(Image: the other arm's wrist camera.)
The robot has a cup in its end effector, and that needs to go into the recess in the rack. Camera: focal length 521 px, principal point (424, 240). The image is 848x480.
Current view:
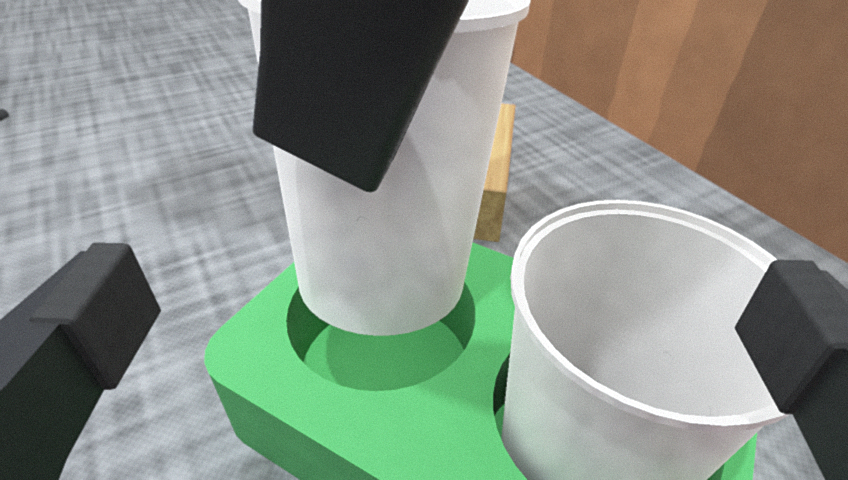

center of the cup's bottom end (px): (382, 277)
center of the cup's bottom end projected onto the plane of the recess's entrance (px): (383, 308)
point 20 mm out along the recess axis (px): (379, 258)

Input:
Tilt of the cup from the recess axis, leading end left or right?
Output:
left

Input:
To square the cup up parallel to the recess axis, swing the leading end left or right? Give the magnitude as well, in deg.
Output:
3° right
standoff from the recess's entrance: 1.29 cm
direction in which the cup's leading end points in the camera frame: [-0.06, 0.82, 0.57]
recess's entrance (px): (381, 309)

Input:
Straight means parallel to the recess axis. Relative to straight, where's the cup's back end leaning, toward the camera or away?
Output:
It's leaning away from the camera.
